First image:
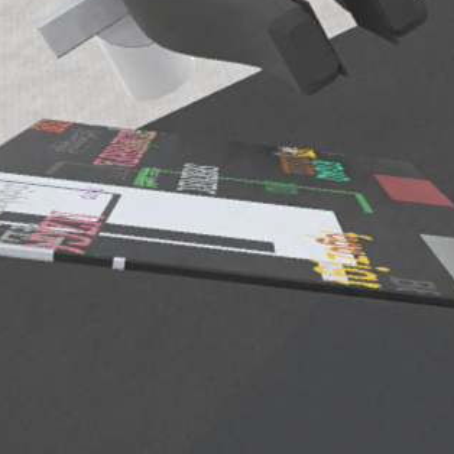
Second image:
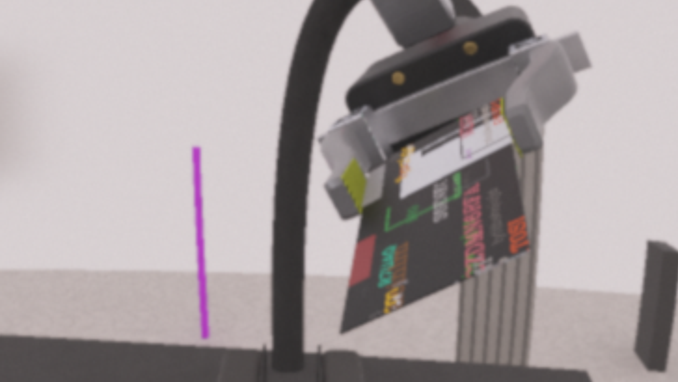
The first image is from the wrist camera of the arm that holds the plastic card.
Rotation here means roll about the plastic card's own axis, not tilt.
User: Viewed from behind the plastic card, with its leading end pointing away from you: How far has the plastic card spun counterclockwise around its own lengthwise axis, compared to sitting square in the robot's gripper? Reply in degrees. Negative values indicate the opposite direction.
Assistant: -7
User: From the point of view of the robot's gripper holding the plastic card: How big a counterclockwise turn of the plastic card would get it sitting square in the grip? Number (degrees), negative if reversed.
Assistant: 7
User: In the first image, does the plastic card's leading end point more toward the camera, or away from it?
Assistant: away
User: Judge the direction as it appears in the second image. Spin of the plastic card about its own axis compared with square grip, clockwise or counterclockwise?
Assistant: counterclockwise
